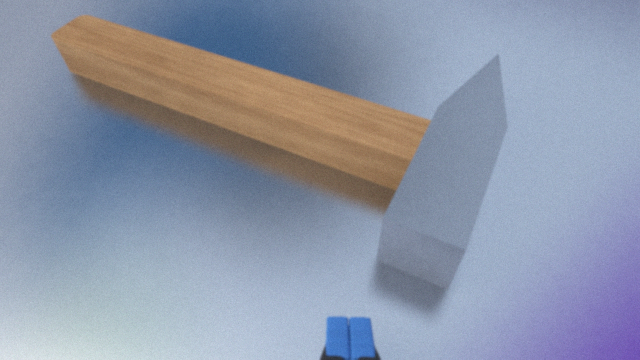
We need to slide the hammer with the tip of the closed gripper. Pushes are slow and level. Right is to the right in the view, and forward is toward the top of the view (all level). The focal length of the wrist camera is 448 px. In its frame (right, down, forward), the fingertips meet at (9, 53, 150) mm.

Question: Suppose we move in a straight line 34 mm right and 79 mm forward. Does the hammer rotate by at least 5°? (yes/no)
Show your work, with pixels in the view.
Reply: The push goes from (348, 337) to (418, 160).
In the view, it goes mostly up.
The center of mass is at (422, 159).
The push's line passes through the center of mass.
Pushing up, through the center of mass, slides it with almost no turn.
Answer: no

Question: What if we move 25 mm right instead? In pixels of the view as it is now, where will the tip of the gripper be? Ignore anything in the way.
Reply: (423, 336)

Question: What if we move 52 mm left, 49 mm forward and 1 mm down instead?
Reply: (215, 219)
